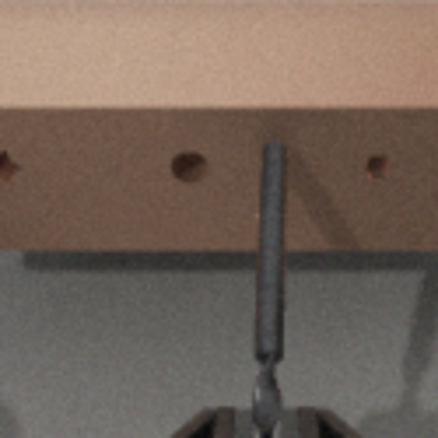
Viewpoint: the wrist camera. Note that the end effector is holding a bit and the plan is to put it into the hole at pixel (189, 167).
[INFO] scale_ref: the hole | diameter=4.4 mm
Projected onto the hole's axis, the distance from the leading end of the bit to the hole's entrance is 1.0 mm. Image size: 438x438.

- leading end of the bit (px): (274, 147)
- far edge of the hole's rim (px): (189, 183)
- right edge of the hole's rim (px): (209, 168)
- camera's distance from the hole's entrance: 14.1 cm
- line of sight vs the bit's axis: 55°
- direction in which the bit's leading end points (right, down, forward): [0.03, -0.90, 0.43]
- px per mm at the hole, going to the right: 8.8
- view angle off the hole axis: 36°
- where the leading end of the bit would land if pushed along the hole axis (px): (274, 142)
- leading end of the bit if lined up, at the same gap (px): (189, 173)
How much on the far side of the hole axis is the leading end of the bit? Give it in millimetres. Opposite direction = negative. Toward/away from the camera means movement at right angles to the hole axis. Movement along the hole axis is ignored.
-4
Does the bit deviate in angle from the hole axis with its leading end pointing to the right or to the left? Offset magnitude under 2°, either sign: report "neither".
neither
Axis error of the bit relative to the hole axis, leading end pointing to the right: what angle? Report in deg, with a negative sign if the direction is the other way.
1
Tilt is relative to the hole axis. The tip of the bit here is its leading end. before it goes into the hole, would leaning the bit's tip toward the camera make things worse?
yes
